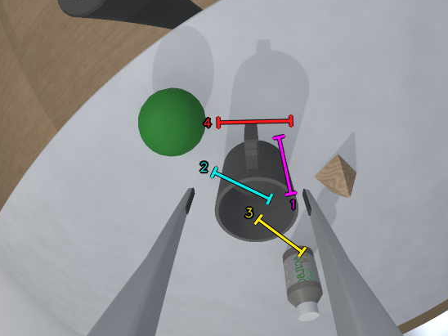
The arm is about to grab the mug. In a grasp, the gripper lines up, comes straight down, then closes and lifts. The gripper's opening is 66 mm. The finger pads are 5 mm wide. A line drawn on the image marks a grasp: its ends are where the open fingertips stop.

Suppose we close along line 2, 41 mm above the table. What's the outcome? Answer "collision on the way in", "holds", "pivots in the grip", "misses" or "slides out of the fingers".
holds
